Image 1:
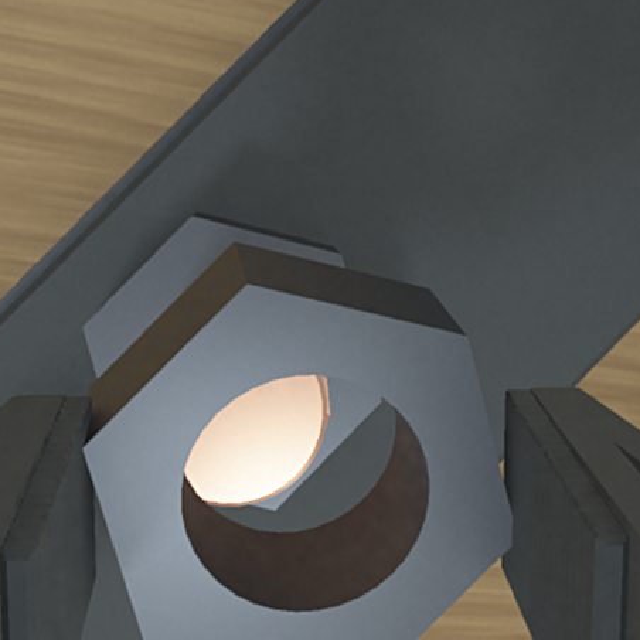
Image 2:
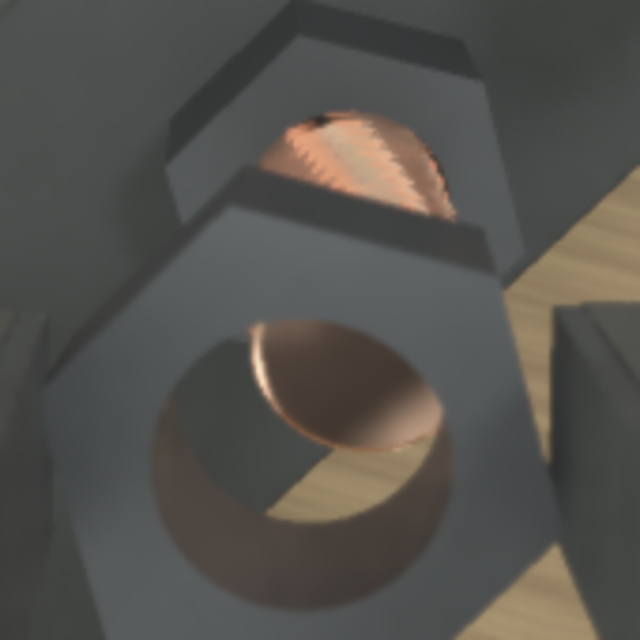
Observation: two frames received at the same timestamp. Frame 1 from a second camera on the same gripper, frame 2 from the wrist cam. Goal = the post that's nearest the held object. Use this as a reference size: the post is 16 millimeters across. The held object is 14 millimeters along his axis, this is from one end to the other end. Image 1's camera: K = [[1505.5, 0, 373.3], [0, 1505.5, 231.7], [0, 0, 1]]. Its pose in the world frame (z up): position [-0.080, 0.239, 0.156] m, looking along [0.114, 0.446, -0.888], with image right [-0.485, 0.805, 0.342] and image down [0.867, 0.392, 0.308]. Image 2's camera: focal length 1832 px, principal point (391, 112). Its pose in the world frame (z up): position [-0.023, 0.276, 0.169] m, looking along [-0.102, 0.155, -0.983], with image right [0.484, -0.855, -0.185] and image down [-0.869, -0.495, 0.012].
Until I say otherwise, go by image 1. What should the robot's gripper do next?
Tilt the held object's back end 4° left and 9° up in the image, pivoting on its leading end. Shift the held object 4.3 mm left. Then guide it straight on.

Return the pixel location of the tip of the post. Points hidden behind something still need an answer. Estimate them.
(230, 411)

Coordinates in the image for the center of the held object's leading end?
(287, 428)

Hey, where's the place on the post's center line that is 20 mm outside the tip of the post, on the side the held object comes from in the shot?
(226, 462)

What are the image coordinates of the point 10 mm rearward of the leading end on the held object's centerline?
(301, 476)

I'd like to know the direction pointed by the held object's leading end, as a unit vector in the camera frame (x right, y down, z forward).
[-0.15, -0.20, 0.97]

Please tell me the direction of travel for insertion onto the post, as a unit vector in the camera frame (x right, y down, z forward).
[-0.08, -0.05, 1.00]

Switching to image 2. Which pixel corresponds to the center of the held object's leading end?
(309, 393)

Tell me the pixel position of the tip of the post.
(371, 348)

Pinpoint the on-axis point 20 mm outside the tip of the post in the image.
(397, 496)

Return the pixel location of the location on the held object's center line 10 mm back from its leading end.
(304, 445)

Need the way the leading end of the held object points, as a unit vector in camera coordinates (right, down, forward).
[-0.01, -0.14, 0.99]

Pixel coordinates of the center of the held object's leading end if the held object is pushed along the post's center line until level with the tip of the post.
(305, 347)

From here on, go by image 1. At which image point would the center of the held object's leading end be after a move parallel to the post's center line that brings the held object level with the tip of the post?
(284, 412)

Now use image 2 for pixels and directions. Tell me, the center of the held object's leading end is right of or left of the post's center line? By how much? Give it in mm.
left, 4.2 mm

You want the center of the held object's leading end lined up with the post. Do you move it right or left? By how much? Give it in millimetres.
right, 4.2 mm
